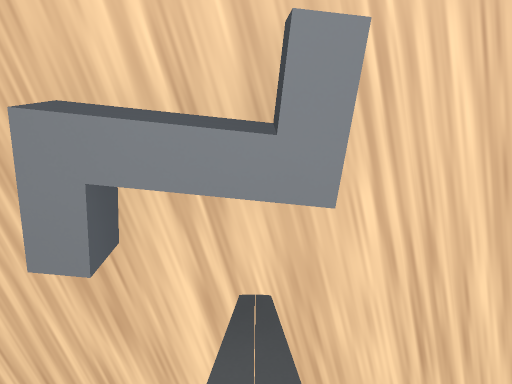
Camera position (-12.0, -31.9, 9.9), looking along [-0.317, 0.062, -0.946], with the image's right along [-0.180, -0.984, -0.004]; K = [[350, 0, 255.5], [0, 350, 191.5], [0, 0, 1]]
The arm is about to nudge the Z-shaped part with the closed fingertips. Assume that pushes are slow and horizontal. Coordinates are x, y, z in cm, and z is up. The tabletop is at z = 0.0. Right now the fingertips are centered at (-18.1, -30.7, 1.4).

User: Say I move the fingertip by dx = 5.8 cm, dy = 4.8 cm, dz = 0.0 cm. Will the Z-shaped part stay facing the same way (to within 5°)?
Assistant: No.

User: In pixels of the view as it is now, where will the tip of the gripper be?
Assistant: (16, 134)

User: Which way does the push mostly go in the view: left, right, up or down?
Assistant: left

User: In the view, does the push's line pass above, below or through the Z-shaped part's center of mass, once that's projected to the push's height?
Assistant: Below it

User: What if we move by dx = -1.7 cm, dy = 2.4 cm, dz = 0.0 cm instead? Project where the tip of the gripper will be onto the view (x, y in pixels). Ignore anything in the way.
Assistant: (187, 361)

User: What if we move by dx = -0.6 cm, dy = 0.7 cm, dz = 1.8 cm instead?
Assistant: (232, 374)
